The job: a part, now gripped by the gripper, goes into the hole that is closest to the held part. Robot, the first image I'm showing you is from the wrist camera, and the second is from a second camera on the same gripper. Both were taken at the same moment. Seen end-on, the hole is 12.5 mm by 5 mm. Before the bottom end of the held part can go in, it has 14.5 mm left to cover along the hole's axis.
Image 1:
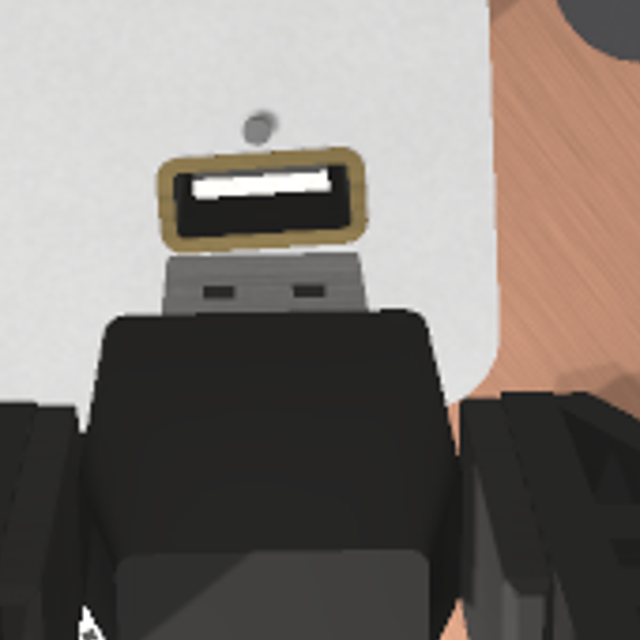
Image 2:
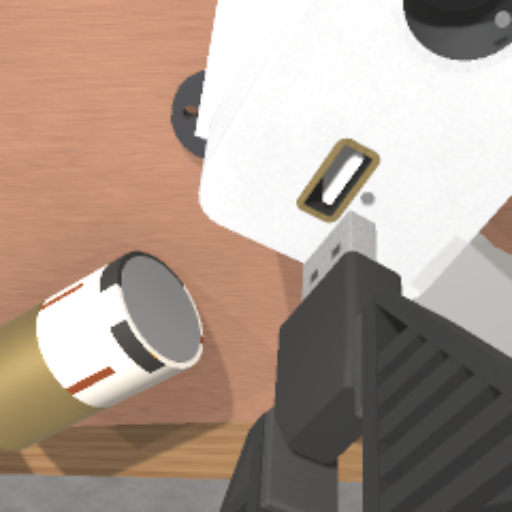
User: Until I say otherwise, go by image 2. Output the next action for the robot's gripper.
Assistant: Twist the part 3° counterclockwise, as seen from its rear end. Then guide it straight in.
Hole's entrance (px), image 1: (262, 200)
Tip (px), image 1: (263, 285)
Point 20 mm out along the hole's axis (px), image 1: (264, 327)
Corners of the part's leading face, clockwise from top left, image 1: (166, 254), (359, 250), (359, 316), (169, 320)
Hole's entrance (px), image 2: (337, 181)
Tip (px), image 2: (338, 244)
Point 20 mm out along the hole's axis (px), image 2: (338, 269)
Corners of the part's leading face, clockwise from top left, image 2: (349, 208), (376, 223), (328, 277), (302, 264)
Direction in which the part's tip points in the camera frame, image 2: [-0.01, -0.75, 0.66]
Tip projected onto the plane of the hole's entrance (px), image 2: (338, 182)
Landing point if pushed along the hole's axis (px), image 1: (262, 198)
